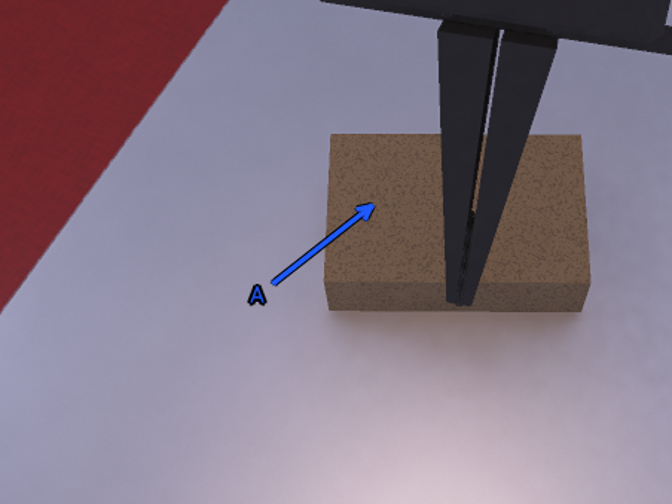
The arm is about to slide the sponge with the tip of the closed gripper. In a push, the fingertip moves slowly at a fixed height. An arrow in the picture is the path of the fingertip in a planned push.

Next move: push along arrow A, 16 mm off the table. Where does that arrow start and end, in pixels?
From (274, 282) to (371, 206)

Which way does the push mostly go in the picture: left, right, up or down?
right

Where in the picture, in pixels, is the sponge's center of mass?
(455, 222)

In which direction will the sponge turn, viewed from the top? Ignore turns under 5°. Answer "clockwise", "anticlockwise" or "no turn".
clockwise
